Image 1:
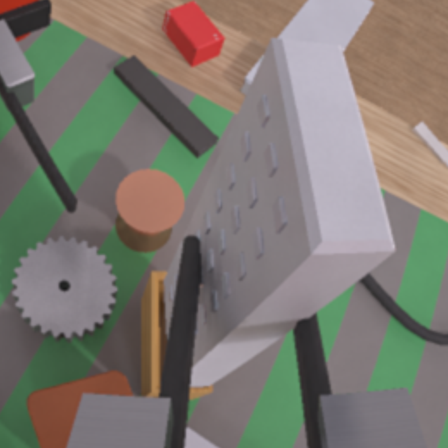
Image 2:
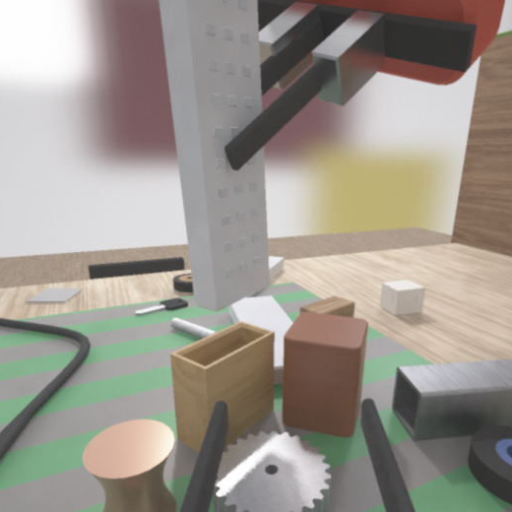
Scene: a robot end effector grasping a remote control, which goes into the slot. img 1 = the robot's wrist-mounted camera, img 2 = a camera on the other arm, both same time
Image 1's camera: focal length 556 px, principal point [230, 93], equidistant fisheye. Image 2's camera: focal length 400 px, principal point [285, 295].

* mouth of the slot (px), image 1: [181, 331]
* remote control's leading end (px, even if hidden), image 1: [184, 333]
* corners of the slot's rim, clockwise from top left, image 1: [159, 278], [201, 280], [204, 384], [159, 384]
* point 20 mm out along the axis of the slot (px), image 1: [188, 321]
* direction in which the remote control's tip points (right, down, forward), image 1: [-0.25, 0.61, 0.76]
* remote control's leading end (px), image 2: [234, 296]
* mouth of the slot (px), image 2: [225, 342]
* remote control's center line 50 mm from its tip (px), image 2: [226, 195]
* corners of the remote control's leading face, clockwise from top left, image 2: [199, 307], [249, 283], [266, 287], [217, 311]
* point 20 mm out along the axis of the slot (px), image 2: [224, 306]
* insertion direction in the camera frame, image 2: [-0.02, 0.94, 0.33]
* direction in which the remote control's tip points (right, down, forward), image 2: [0.03, 0.93, 0.36]
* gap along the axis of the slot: 24 mm
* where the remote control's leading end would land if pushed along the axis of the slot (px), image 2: [235, 339]
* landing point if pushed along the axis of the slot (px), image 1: [175, 343]
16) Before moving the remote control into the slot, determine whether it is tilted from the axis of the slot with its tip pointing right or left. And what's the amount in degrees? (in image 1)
left, 1°
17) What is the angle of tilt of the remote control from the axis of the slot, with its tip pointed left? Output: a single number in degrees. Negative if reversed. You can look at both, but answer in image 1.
1
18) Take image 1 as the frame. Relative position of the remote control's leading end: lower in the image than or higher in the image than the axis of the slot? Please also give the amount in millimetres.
lower, 5 mm
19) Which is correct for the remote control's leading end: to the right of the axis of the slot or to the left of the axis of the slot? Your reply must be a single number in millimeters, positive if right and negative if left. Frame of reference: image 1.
-2
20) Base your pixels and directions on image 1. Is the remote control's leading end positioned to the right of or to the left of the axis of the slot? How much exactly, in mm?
left, 2 mm
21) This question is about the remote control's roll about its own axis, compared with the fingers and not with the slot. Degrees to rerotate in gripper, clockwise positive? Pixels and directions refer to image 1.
+5°
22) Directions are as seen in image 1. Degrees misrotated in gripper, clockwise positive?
-5°
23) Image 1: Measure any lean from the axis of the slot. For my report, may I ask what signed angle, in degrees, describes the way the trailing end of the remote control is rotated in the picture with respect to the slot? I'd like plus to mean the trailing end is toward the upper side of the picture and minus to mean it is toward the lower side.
+3°
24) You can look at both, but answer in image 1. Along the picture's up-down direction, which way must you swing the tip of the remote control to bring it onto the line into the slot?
Upward
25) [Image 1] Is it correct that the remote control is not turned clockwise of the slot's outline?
Yes
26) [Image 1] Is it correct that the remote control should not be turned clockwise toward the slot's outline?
No
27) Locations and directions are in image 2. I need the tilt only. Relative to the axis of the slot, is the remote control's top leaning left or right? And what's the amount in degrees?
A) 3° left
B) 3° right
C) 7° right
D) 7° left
A
